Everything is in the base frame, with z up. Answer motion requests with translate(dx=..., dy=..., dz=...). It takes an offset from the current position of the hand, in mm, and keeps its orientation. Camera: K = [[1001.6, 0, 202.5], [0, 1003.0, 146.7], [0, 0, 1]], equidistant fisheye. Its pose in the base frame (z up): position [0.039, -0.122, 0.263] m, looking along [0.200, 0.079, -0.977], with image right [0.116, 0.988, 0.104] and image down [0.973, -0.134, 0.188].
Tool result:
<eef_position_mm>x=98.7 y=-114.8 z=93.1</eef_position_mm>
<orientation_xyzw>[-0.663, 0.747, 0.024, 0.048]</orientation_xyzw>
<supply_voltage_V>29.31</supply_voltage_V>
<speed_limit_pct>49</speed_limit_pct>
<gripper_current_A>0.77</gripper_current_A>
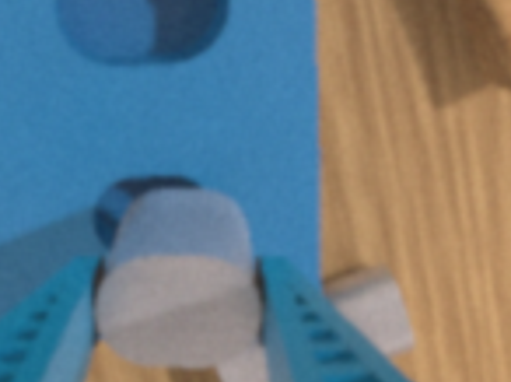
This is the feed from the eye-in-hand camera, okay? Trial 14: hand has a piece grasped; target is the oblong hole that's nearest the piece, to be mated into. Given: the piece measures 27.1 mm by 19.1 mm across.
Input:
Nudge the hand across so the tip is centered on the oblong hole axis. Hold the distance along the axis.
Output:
translate(dx=-0.9, dy=-5.8, dz=0.0)
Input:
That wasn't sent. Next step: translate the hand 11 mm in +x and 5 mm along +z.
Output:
translate(dx=11.0, dy=0.0, dz=5.0)
